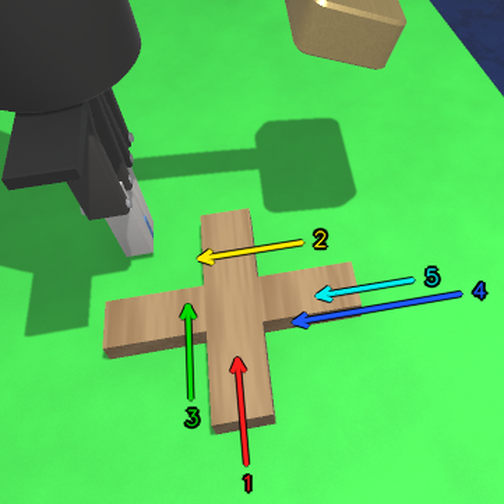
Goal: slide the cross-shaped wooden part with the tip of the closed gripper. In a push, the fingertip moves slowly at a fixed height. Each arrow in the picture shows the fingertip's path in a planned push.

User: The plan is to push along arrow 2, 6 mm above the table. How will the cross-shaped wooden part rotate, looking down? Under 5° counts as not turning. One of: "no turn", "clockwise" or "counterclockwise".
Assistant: counterclockwise
